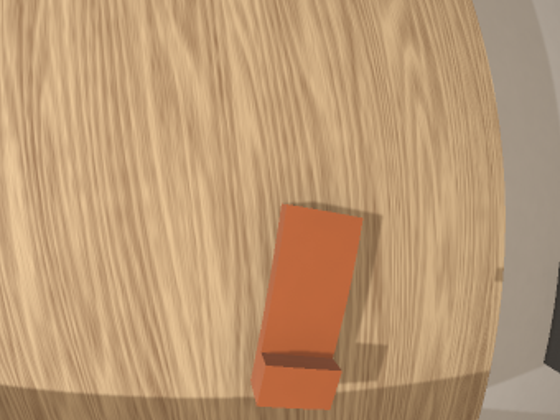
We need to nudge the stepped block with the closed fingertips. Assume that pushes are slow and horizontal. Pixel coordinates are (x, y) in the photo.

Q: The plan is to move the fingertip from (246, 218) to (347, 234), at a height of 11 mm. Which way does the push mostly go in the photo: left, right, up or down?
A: right

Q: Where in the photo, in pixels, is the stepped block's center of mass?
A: (303, 322)

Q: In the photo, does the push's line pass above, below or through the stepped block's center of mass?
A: Above it

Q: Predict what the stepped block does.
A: It slides, and turns clockwise by about 30° (seen from above).
